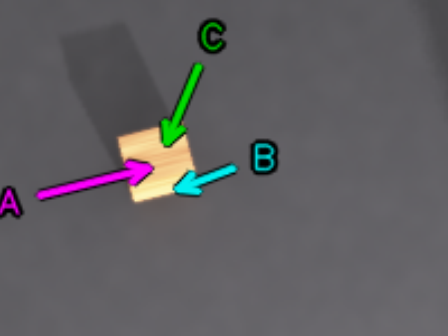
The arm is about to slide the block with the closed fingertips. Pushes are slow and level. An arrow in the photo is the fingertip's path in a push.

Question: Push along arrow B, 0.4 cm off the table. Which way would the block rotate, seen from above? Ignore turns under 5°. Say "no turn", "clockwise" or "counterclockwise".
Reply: clockwise
